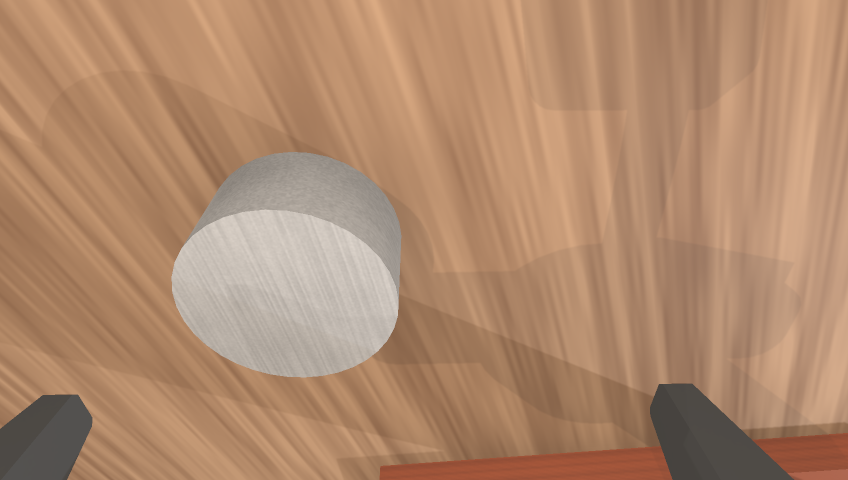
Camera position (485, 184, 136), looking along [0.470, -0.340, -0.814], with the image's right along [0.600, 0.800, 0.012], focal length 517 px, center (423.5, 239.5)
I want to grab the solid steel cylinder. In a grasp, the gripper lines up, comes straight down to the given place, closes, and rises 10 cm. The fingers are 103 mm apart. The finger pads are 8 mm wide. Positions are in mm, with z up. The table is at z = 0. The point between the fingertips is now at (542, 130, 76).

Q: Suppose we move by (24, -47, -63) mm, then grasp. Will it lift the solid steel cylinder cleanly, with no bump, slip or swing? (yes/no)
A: no

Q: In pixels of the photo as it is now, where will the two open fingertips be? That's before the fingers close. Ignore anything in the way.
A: (167, 338) and (476, 332)

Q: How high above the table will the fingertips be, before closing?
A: 14 mm

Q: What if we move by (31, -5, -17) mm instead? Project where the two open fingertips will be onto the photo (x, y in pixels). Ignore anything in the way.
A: (225, 419) and (656, 411)

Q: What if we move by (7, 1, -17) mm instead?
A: (156, 354) and (639, 346)

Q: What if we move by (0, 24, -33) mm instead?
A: (229, 234) and (702, 226)

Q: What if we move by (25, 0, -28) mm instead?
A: (235, 360) and (651, 353)

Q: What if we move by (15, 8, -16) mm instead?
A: (211, 363) and (691, 355)

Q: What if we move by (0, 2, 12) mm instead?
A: (53, 463) and (692, 451)
